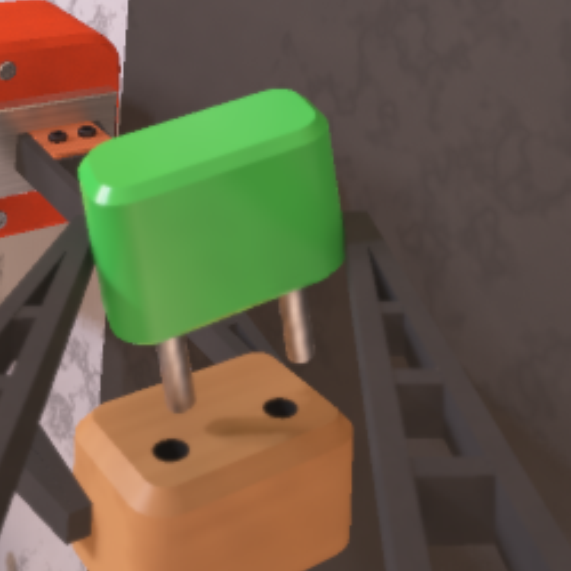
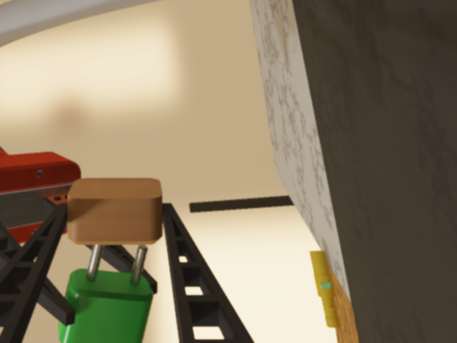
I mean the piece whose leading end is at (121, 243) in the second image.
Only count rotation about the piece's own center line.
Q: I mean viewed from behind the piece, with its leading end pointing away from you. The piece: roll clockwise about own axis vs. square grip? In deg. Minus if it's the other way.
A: -21
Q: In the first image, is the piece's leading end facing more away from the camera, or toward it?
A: Away
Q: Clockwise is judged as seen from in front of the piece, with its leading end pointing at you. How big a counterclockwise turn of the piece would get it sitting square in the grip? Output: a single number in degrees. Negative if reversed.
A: 21
